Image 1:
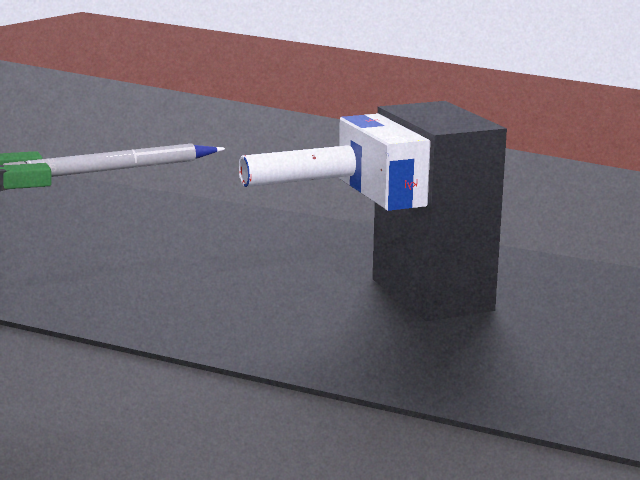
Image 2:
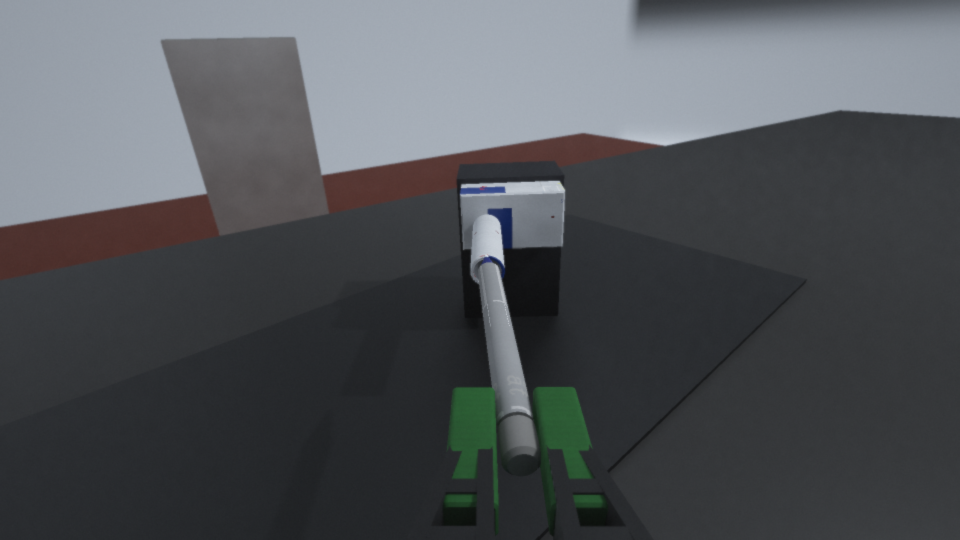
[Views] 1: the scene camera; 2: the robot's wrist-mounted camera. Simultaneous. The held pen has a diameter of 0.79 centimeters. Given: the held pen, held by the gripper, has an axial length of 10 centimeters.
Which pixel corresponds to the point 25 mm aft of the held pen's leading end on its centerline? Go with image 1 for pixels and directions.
[172, 154]
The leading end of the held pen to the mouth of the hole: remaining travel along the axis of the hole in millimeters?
8.9 mm
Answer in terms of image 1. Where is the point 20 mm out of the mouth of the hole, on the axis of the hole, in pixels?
[201, 175]
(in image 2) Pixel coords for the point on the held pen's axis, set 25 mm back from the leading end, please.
[490, 284]
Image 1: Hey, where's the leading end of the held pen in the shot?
[224, 148]
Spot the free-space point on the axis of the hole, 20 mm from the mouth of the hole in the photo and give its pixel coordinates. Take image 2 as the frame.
[487, 294]
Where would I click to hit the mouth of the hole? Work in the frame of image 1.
[243, 171]
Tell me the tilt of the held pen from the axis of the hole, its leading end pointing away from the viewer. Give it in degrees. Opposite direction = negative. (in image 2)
0
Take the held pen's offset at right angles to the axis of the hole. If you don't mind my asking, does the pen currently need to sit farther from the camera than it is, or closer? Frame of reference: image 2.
farther
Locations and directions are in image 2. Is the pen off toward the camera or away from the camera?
toward the camera
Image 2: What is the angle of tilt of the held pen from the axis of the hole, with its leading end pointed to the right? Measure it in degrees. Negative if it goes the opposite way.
-4
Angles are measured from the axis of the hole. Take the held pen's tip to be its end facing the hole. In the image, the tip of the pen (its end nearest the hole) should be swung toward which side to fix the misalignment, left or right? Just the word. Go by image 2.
right
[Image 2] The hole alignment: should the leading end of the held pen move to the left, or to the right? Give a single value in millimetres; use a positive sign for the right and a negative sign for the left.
0.6
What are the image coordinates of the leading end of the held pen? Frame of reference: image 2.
[485, 255]
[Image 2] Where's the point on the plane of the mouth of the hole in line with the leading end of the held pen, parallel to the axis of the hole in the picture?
[485, 246]
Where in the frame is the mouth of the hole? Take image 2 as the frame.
[487, 271]
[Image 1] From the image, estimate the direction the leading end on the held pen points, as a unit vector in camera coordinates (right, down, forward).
[0.89, -0.13, 0.43]
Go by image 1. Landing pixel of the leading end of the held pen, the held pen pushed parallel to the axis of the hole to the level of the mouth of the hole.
[243, 146]
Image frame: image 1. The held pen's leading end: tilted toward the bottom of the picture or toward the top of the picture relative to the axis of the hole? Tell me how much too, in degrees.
1° up
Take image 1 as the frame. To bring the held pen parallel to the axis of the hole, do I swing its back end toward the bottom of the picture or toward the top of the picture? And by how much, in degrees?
1° up
